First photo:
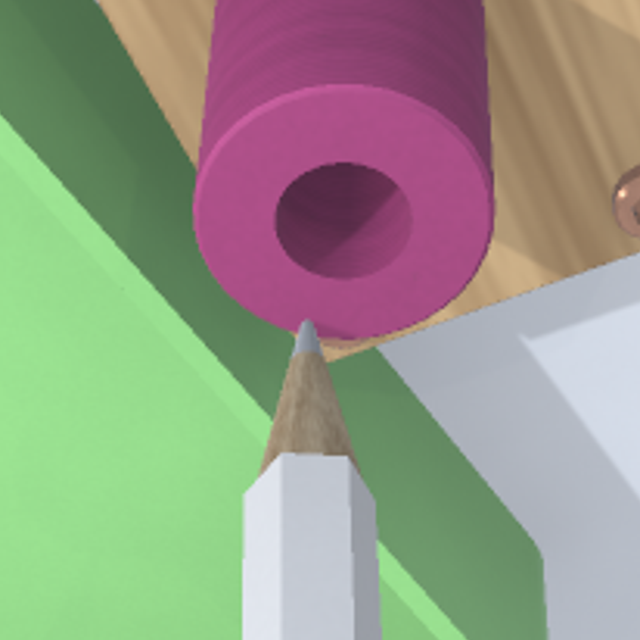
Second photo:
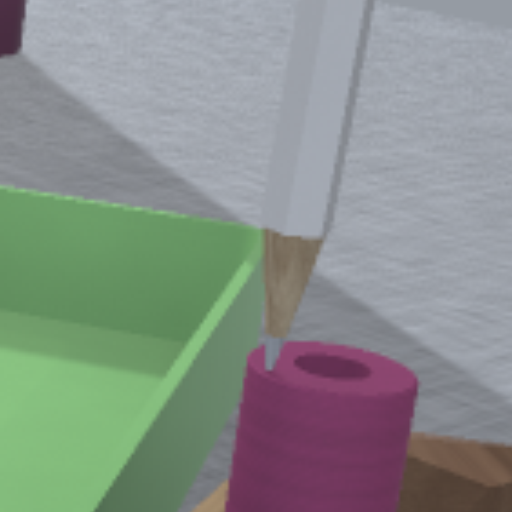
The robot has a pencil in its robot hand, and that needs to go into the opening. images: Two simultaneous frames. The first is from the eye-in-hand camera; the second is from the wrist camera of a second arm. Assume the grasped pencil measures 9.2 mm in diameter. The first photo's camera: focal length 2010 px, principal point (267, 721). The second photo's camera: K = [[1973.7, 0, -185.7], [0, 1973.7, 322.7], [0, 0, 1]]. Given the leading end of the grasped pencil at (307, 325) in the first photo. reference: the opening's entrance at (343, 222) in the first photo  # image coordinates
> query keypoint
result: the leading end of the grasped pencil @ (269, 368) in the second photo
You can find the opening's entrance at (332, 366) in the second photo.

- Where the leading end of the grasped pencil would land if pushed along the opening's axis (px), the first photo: (307, 323)
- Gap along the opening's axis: 0.2 mm
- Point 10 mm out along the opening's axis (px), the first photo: (341, 309)
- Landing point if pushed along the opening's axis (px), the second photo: (269, 370)
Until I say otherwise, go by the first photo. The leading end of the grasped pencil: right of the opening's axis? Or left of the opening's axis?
Left
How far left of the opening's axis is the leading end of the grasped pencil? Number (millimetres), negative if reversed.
2.4
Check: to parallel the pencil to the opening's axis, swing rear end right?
No
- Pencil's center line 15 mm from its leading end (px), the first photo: (309, 459)
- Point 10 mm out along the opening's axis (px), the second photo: (344, 293)
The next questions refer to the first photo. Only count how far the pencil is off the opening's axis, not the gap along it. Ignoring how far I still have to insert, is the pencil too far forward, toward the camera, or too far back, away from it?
It's too far back.
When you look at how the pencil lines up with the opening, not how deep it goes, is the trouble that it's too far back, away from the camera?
Yes
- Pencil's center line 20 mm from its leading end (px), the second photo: (296, 219)
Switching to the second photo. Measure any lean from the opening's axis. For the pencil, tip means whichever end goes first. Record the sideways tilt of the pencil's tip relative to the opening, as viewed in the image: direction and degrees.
Left, 2°
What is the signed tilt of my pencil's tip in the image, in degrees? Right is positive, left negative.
-2°
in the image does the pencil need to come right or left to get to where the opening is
right
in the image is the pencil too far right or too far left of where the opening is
too far left
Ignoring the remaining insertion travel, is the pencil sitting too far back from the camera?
No.
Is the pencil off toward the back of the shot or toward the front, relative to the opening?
Toward the front
